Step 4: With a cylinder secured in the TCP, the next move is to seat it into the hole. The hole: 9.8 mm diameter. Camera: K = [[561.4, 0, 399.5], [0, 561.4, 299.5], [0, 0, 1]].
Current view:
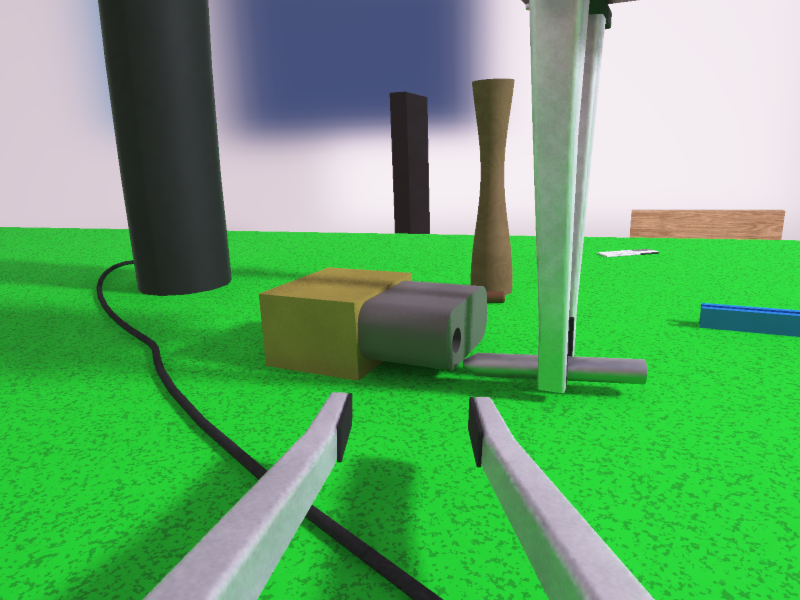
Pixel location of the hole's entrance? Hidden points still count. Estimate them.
(456, 340)

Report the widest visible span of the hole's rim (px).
26

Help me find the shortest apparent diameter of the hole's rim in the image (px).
8

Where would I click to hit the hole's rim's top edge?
(458, 327)

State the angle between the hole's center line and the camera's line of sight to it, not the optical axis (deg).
72

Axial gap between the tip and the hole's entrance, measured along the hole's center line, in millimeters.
3.4 mm

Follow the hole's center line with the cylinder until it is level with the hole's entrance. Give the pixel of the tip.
(454, 362)

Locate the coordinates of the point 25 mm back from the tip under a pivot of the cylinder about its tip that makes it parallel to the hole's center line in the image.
(529, 372)

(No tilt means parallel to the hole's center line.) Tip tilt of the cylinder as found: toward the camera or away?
As found, the tip is tilted 12° toward the camera.

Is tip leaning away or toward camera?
toward

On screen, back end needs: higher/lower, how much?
Lower, 5°

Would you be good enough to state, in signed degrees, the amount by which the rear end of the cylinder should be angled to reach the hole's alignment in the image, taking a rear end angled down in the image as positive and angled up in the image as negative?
+5°
